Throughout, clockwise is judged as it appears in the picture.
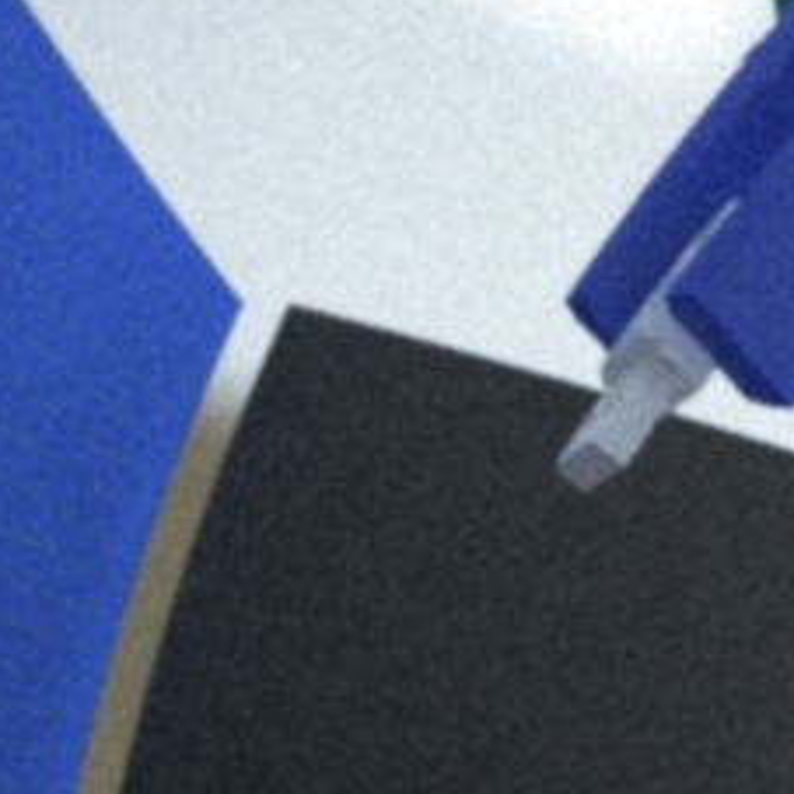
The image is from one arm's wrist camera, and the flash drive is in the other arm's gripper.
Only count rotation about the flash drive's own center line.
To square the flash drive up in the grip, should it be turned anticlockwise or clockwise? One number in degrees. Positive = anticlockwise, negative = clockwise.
-17
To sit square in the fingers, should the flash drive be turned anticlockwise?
no
